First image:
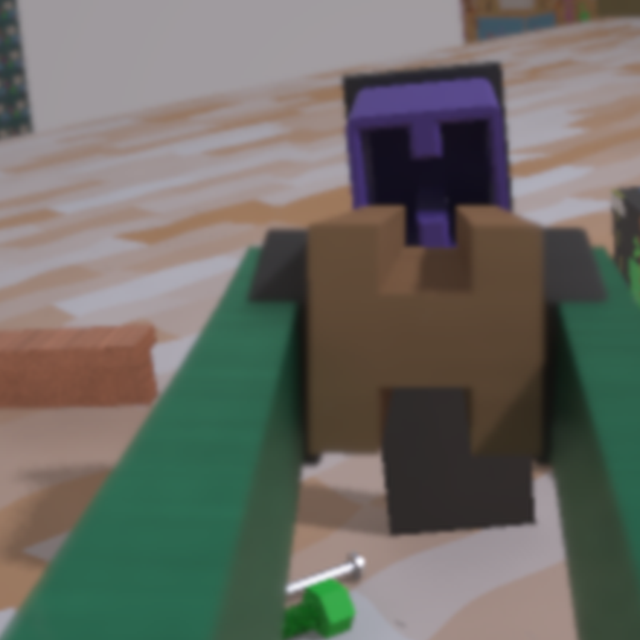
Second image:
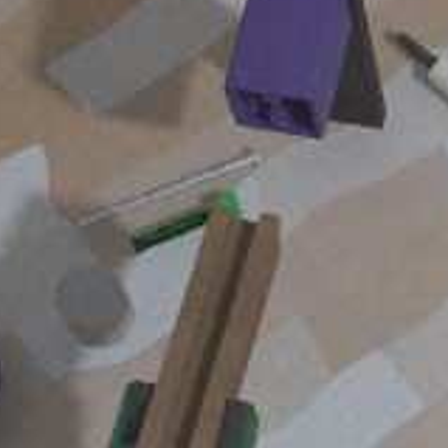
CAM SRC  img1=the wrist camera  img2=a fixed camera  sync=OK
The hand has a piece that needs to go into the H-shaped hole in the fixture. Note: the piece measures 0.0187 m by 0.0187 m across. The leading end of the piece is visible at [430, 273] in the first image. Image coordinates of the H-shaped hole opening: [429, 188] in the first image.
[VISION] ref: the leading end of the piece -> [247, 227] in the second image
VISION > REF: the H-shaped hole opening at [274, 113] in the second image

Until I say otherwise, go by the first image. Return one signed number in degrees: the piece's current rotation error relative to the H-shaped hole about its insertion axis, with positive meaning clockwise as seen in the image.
5
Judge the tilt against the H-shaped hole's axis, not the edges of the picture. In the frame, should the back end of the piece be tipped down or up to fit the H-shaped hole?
down
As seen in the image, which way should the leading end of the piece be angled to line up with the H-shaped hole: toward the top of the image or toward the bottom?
top
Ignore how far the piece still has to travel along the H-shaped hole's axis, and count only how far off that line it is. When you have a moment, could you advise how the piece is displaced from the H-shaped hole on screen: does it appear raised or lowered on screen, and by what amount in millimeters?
Lowered, 5.2 mm
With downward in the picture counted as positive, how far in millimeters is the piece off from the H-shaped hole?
+5.2 mm
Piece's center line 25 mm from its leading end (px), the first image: [429, 287]
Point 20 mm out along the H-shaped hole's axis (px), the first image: [429, 215]
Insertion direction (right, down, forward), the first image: [0.01, -0.19, 0.98]
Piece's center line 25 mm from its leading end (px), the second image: [225, 302]
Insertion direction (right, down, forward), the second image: [0.18, -0.92, 0.35]
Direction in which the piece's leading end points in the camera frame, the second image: [0.16, -0.83, 0.53]
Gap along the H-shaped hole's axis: 33.4 mm
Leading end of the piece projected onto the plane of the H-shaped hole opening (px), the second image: [275, 120]
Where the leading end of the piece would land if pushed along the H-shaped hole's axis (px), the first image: [429, 219]
